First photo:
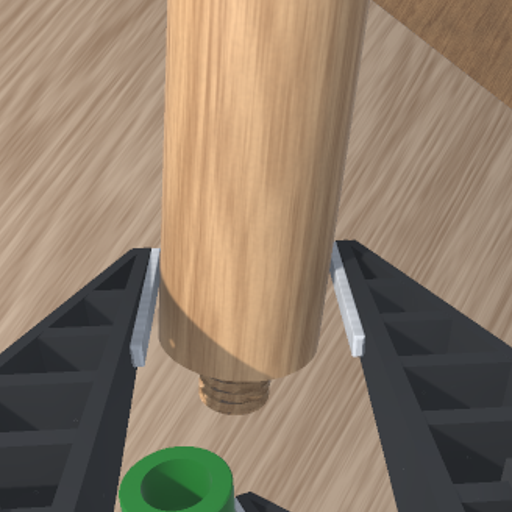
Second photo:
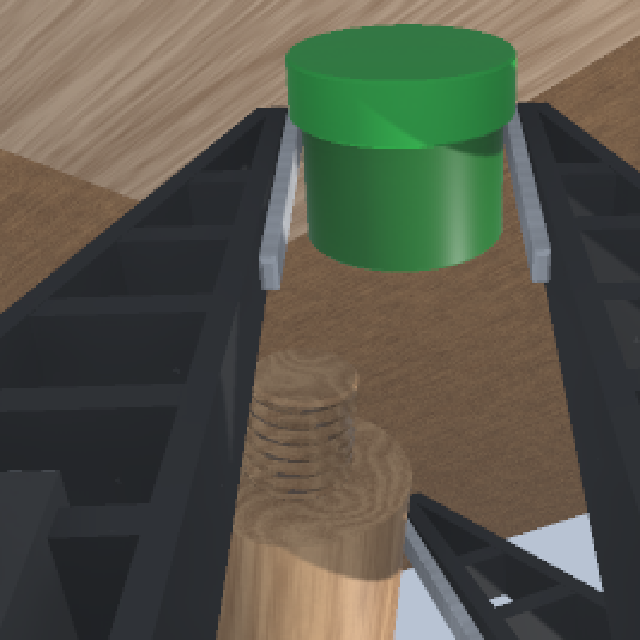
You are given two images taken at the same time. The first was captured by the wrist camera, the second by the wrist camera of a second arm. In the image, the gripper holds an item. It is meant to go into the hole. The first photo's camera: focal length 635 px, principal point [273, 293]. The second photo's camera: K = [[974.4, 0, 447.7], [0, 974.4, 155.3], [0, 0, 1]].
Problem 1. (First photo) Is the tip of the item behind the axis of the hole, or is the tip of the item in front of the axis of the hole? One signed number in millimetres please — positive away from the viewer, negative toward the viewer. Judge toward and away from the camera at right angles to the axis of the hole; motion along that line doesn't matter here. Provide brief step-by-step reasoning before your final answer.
The first photo: tip at [233, 394], hole at [176, 483]
The second photo: tip at [304, 373], hole at [405, 229]
Let g be the gap along the axis, d the offset away from the first photo's camera, and s the offset to the right in the first photo
s ≈ 14.5 mm
In the first photo it looks 16.7 mm out along the axis: 0.72 g + 0.69 d - 0.05 s = 16.7
In the second photo it looks 20.0 mm out along the axis: 0.91 g - 0.4 d + 0.11 s = 20.0
Solving: g = 21.5 mm, d = 2.8 mm
So: 2.8
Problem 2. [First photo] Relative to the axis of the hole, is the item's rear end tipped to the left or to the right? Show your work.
Tip at [233, 394]
50 mm back along its center line: [253, 176]
If it were straight, that would be at [220, 174]
The difference has a component of 31.4 px to the right
At about 5.42 px/mm, that's 31.4 / 5.42 = 5.8 mm
Its rear end leans asin(5.8 / 50) = 7° that way, so its tip points to the left
So: right
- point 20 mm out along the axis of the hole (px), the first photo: [168, 414]
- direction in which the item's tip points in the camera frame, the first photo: [-0.10, 0.87, 0.47]
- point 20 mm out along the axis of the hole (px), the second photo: [408, 356]
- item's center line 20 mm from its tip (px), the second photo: [296, 493]
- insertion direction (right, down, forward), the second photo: [0.00, -0.94, -0.35]
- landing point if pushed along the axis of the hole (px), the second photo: [295, 235]
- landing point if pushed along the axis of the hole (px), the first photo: [237, 467]
